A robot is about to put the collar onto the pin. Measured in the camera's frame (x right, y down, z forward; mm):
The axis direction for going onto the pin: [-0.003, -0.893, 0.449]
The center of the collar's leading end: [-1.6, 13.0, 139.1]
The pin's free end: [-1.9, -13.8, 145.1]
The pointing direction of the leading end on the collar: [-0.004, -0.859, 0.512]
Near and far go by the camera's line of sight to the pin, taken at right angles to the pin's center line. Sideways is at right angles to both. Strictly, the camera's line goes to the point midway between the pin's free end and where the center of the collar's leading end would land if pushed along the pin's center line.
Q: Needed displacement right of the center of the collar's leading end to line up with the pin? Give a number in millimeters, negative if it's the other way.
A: 0

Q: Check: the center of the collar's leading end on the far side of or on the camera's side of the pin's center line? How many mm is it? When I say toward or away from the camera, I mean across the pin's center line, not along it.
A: 7 mm to the far side

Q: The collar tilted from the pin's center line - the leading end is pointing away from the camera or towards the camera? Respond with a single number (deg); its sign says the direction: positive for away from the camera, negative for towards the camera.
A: +4
